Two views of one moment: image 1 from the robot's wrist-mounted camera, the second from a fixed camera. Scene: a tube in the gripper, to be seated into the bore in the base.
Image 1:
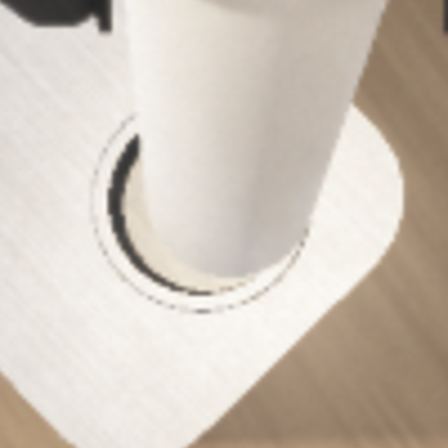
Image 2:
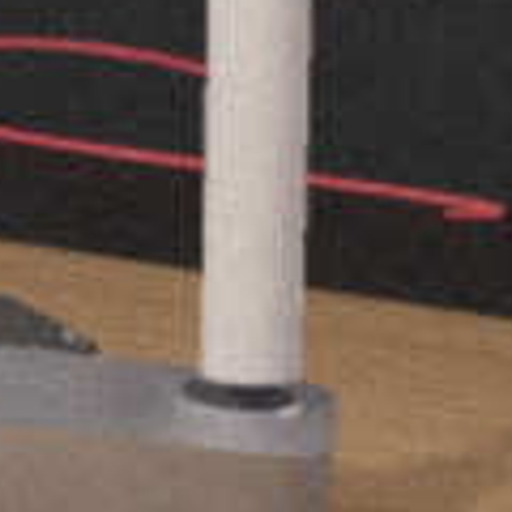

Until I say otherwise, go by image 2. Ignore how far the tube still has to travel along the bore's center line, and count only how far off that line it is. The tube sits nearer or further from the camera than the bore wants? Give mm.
Further, 2.6 mm.
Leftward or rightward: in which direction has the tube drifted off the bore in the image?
Rightward
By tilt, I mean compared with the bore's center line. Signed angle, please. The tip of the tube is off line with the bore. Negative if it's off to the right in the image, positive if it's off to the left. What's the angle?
-4°
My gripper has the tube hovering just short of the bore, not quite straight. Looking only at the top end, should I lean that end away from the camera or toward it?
Toward the camera.
